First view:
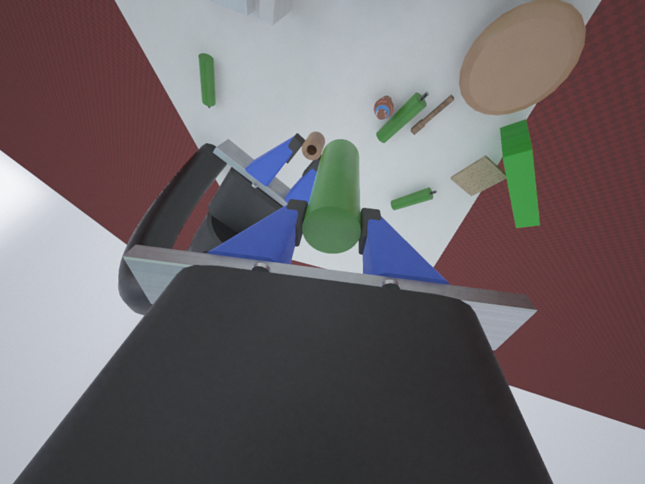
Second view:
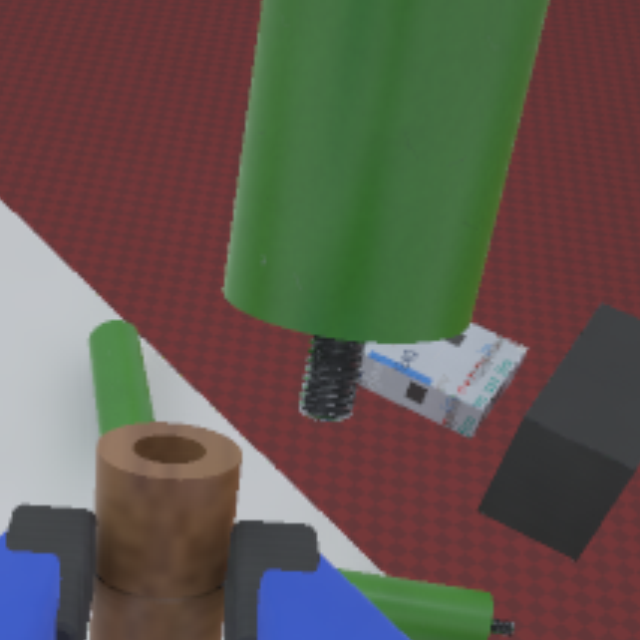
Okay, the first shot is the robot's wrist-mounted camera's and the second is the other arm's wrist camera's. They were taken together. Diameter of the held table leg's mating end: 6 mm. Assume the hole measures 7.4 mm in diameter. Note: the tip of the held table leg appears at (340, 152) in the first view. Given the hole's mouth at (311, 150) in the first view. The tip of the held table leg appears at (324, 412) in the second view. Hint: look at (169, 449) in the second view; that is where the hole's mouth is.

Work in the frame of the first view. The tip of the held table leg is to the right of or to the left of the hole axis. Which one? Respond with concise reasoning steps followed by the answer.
Leading end at (340, 152), hole at (311, 150)
Gap along the axis ≈ 0.2 mm
Pushed straight in, it lands at (341, 152)
Its miss has a component of 28.6 px right
Scale that way ≈ 1.42 px/mm
Offset = 28.6 / 1.42 = 20.1 mm
Final answer: Right

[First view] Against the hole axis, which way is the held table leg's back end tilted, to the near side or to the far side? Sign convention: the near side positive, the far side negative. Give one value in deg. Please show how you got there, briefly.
Leading end at (340, 152)
50 mm back along its center line: (337, 183)
If it were straight, that would be at (336, 180)
The difference has a component of 2.4 px to the far side
At about 1.75 px/mm, that's 2.4 / 1.75 = 1.4 mm
Its back end leans asin(1.4 / 50) = 2° that way, so its leading end points to the near side
Final answer: -2

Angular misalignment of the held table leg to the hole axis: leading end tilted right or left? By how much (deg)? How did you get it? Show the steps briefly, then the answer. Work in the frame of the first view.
Leading end at (340, 152)
50 mm back along its center line: (337, 183)
If it were straight, that would be at (336, 180)
The difference has a component of 2.0 px right
At about 1.83 px/mm, that's 2.0 / 1.83 = 1.1 mm
Its back end leans asin(1.1 / 50) = 1° that way, so its leading end points left
Final answer: 1° left
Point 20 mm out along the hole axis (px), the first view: (307, 159)
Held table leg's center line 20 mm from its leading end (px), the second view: (361, 220)
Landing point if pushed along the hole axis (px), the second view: (324, 414)
